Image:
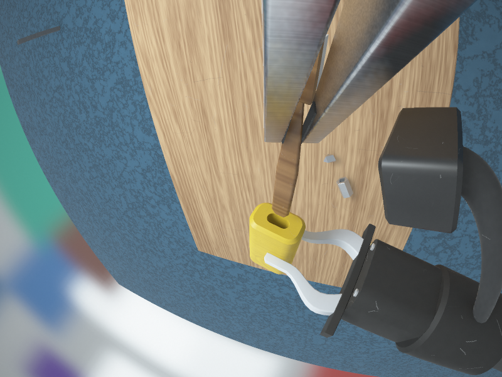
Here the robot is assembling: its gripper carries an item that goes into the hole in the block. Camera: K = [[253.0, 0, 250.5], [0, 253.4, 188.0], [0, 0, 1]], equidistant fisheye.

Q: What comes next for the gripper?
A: It's lined up and straight, so push it straight in.

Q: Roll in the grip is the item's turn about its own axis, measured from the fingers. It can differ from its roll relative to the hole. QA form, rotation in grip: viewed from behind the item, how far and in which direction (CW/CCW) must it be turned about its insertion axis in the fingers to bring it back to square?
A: 30° CCW

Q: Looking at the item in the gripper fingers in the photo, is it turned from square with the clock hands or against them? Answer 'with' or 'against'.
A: with
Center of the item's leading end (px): (279, 214)
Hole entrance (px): (278, 220)
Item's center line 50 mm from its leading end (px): (290, 153)
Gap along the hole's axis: 7.4 mm
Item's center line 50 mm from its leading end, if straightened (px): (290, 154)
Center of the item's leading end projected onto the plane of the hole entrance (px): (278, 220)
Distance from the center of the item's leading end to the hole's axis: 0.4 mm
